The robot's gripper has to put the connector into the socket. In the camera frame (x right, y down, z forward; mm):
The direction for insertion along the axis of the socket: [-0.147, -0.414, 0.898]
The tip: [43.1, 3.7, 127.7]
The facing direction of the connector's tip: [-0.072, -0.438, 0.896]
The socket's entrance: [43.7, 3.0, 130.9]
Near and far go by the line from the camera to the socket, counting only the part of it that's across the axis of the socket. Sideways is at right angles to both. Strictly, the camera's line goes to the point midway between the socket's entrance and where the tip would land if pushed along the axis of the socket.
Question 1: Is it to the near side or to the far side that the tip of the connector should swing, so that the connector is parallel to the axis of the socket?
near side
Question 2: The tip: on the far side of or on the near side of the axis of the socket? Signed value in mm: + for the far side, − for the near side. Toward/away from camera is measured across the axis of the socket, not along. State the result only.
-1.2
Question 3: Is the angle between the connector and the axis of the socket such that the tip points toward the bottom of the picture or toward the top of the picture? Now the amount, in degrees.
4° up
